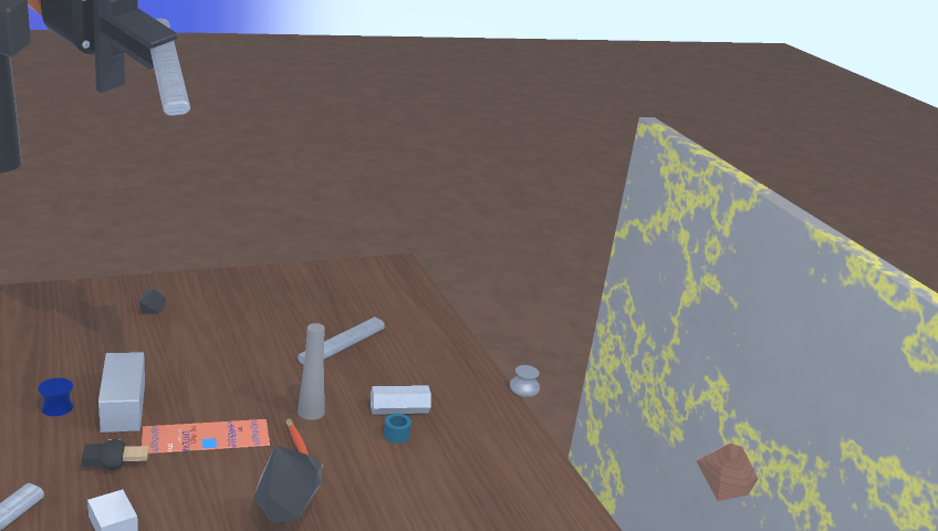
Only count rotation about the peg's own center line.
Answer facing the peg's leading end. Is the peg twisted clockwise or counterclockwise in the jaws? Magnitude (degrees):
8 degrees counterclockwise
